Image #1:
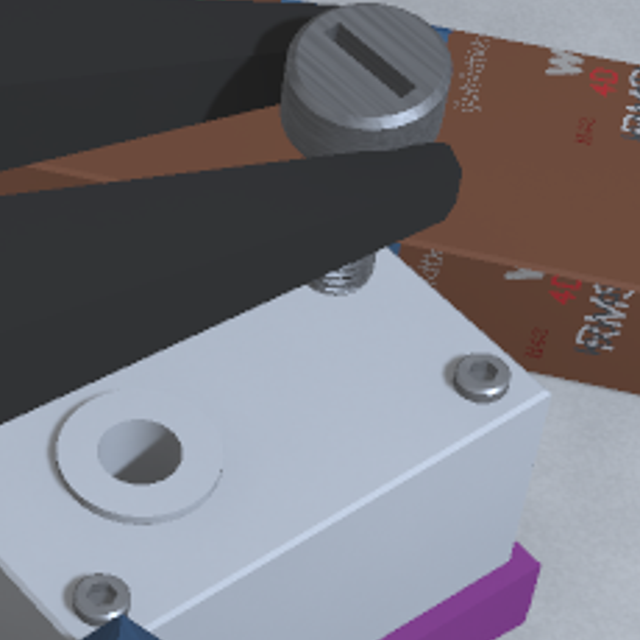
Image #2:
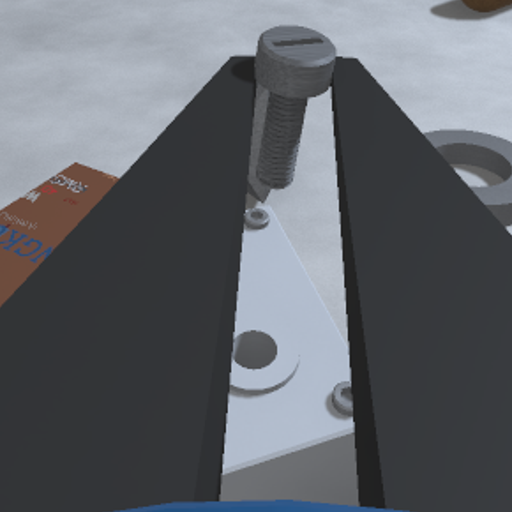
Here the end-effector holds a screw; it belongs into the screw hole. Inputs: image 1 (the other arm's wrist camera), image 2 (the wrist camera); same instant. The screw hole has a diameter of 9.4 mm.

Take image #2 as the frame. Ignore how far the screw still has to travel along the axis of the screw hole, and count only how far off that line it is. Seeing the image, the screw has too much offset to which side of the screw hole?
The right
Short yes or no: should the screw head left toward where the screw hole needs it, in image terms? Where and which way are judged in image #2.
Yes
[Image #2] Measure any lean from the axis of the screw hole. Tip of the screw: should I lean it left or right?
Right.
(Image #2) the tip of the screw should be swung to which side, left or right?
right
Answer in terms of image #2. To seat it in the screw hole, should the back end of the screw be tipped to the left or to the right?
left
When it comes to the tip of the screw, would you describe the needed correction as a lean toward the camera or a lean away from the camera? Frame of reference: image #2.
Toward
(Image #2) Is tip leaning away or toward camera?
away
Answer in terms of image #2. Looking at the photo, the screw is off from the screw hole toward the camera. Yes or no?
No
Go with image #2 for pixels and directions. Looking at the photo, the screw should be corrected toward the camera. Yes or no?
Yes
